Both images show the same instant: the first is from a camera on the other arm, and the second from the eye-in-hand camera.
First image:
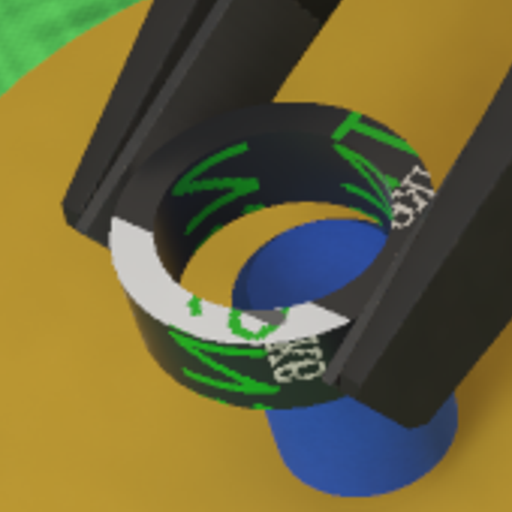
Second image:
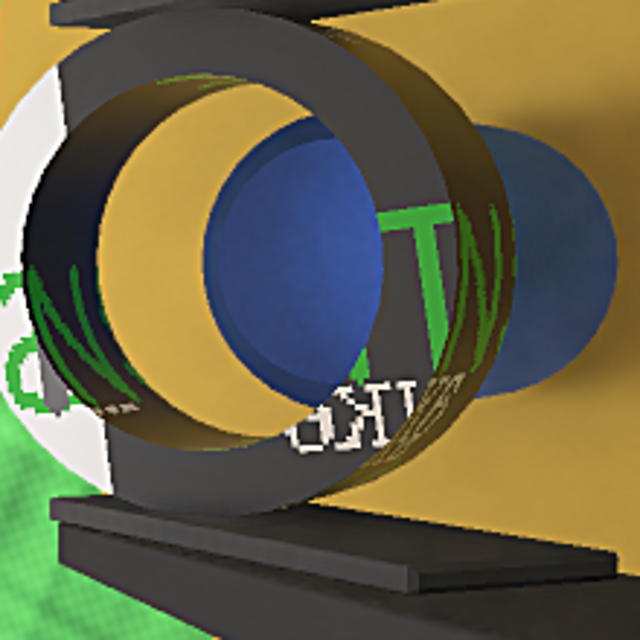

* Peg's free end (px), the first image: [325, 277]
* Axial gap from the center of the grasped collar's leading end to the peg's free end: 2.2 mm

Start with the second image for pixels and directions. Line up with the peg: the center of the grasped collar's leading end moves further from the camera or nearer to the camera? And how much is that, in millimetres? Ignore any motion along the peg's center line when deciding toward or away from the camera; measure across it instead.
Nearer, 3.9 mm

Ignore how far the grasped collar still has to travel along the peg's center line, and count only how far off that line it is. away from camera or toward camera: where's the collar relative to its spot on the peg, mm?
away from camera, 3.9 mm
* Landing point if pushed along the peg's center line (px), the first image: [298, 302]
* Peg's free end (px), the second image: [337, 261]
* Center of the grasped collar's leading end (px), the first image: [294, 288]
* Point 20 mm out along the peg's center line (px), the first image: [285, 136]
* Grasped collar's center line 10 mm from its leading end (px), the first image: [274, 219]

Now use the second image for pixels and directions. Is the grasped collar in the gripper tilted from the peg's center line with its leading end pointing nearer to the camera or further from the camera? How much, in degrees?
0°

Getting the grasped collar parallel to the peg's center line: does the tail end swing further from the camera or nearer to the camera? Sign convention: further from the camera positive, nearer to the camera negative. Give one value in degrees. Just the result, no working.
0

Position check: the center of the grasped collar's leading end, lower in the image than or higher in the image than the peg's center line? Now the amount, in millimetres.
0.0 mm

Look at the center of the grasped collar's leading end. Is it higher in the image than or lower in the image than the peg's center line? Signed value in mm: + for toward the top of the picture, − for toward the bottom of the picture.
0.0
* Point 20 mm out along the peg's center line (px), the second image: [197, 261]
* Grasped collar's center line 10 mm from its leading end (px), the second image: [191, 262]
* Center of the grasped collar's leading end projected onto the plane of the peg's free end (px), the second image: [275, 260]
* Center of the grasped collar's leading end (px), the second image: [261, 260]

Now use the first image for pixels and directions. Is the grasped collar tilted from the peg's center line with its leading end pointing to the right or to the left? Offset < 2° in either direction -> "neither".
neither
